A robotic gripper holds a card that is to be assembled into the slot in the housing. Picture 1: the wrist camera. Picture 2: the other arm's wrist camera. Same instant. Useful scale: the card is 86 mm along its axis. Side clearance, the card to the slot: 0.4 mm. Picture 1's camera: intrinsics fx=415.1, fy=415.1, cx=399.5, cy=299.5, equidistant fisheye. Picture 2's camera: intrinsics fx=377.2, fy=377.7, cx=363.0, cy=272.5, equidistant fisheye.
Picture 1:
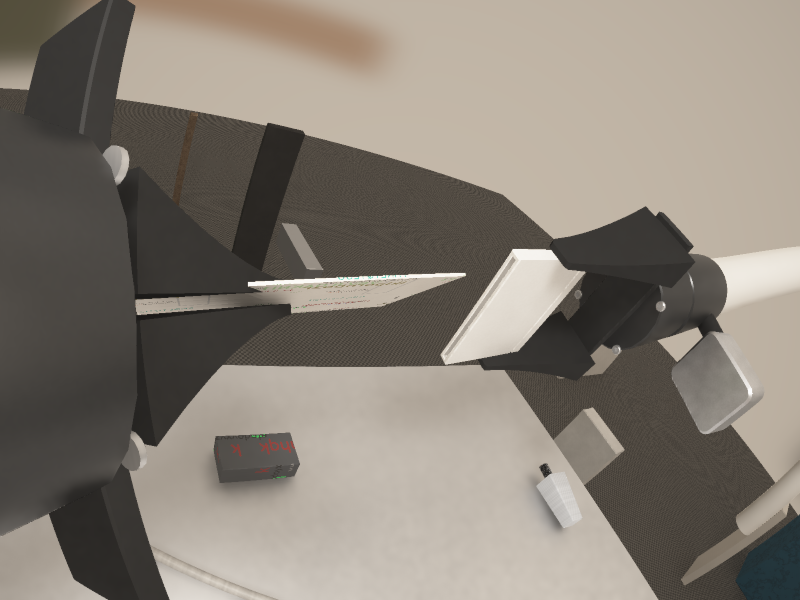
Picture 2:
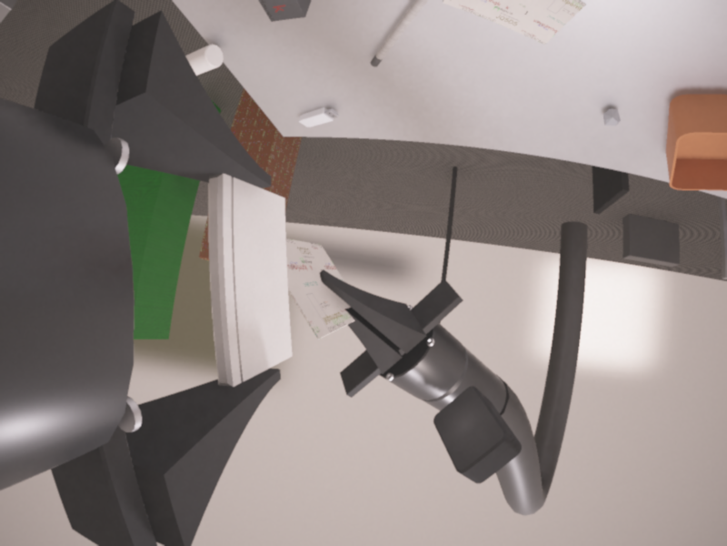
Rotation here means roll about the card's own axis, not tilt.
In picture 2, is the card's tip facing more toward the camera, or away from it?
Toward

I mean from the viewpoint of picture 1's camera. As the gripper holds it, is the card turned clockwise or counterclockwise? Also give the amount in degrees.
9 degrees counterclockwise

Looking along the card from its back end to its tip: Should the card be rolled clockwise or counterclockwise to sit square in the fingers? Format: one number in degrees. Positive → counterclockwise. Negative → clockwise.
-9
